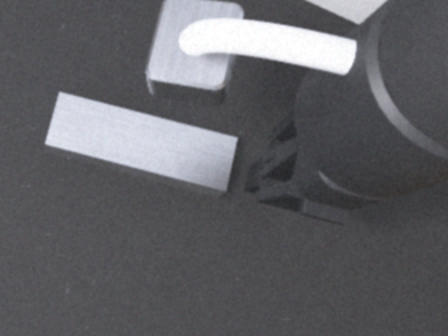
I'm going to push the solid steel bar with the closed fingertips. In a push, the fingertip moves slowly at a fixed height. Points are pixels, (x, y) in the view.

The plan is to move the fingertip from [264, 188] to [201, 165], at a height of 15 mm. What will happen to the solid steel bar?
It slides along with almost no turn.

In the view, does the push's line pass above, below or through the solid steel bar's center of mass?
Through it

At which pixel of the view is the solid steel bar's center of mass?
[138, 145]

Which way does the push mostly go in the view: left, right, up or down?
left
